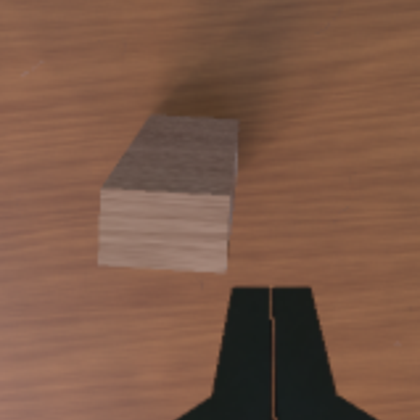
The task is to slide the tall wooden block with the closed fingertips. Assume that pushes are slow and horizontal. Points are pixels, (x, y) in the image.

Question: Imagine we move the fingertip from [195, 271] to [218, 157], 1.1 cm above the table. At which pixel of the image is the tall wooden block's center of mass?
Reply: [181, 179]

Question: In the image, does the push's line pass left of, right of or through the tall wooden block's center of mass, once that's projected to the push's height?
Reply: Right of it

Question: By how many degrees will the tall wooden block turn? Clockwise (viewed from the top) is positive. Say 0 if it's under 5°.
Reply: -23
